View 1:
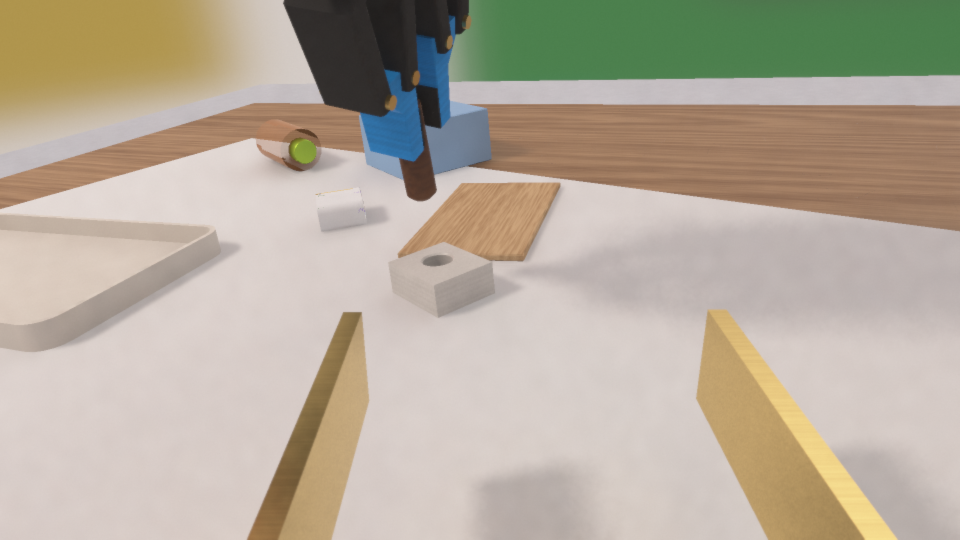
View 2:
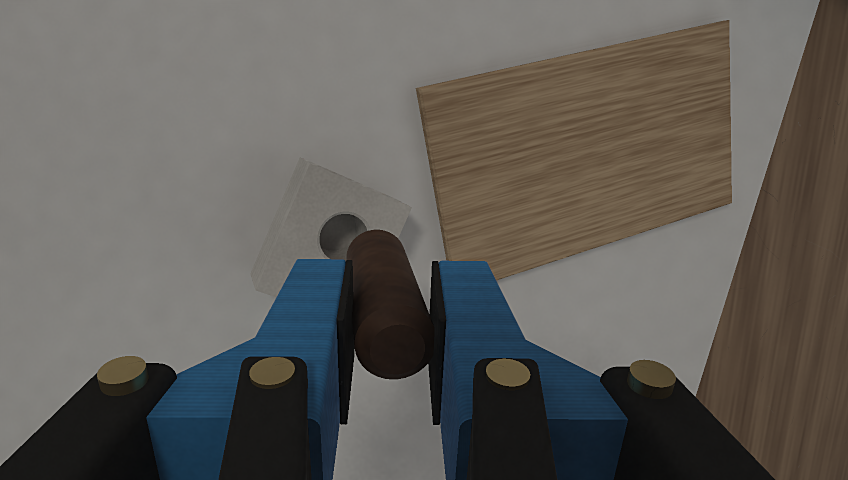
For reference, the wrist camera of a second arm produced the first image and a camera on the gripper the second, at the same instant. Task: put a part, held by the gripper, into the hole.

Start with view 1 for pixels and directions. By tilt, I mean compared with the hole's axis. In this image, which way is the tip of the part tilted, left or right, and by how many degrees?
Right, 3 degrees

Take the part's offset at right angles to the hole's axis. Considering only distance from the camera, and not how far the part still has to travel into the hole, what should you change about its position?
Move it closer to the camera

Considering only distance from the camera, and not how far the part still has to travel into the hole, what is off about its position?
It is too far from the camera

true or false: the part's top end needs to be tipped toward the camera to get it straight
false

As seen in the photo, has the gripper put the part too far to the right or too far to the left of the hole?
It has put it too far to the left.
